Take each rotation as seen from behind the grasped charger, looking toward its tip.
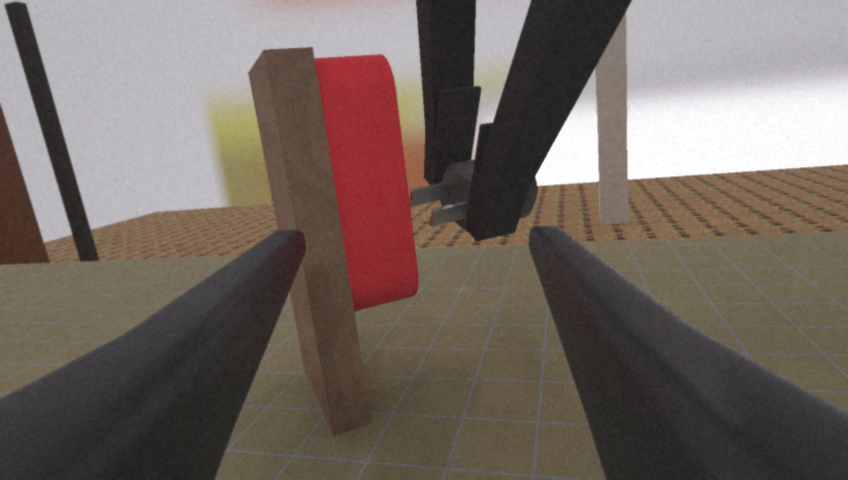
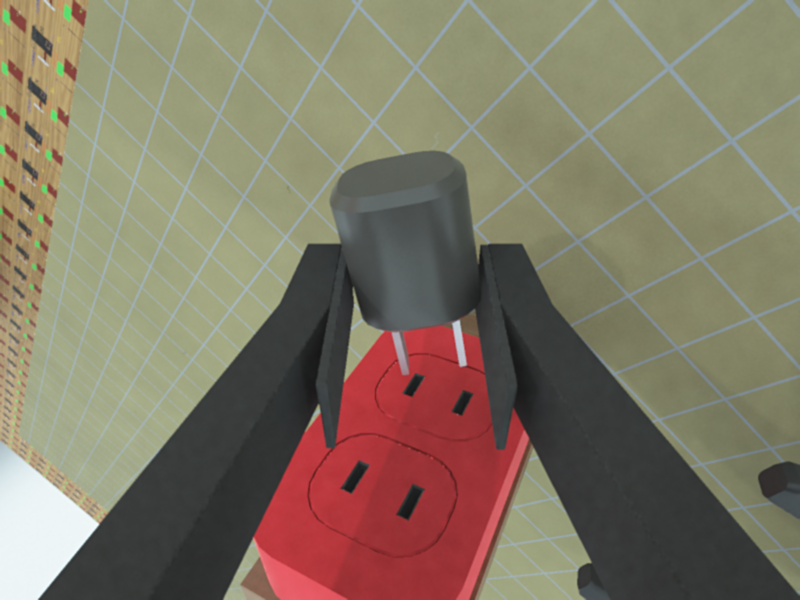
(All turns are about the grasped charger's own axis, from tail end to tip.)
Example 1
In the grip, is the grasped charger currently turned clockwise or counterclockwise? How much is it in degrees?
counterclockwise, 1 deg
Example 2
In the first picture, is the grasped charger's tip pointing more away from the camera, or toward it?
toward
